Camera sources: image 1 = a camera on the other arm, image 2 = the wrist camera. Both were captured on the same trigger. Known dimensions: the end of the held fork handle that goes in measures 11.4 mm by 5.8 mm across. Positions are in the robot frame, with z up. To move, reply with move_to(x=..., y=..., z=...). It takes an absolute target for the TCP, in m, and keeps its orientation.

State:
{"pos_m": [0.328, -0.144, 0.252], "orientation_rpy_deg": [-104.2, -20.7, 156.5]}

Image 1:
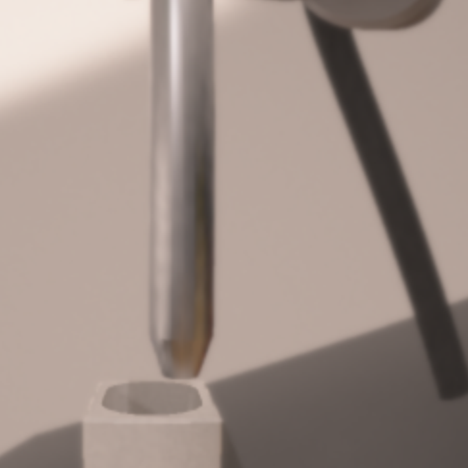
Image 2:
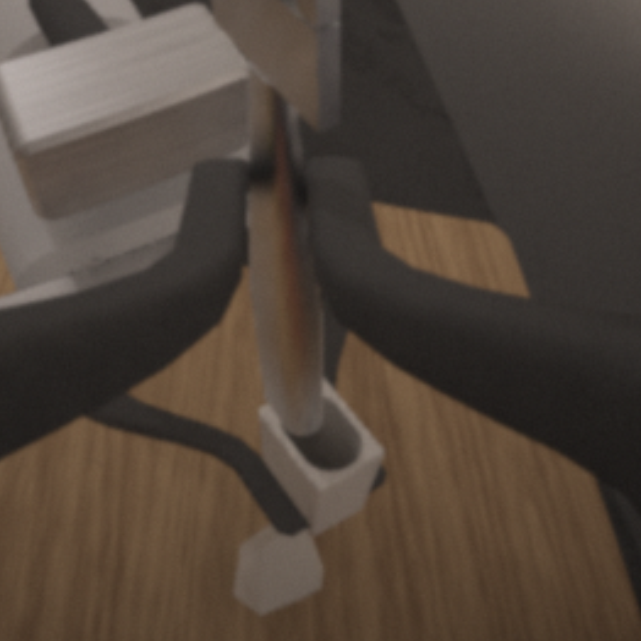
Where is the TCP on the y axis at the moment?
-0.144 m
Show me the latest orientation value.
[-104.2, -20.7, 156.5]
